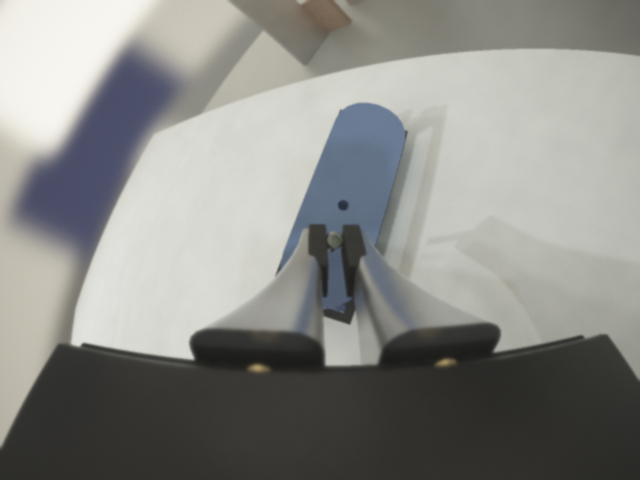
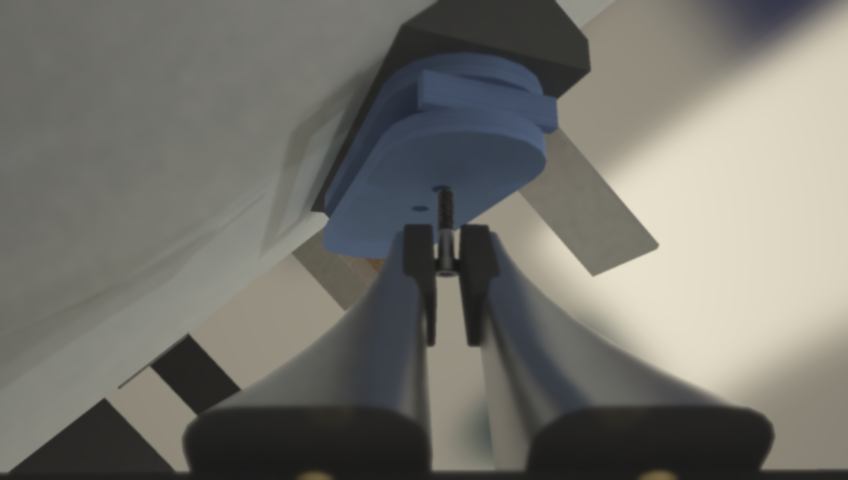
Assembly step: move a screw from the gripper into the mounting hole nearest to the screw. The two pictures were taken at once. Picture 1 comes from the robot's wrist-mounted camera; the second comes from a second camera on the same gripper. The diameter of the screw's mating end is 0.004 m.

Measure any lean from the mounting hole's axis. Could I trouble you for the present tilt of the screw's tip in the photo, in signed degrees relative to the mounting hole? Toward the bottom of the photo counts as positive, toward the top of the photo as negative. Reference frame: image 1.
-4.6°
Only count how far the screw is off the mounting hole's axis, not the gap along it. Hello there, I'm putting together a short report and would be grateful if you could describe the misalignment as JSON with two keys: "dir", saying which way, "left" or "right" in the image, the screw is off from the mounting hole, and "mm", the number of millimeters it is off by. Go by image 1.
{"dir": "left", "mm": 0.7}
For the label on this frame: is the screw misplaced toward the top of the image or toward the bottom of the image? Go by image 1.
Bottom
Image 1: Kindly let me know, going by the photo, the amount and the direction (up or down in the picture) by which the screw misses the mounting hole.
Down, 5.1 mm
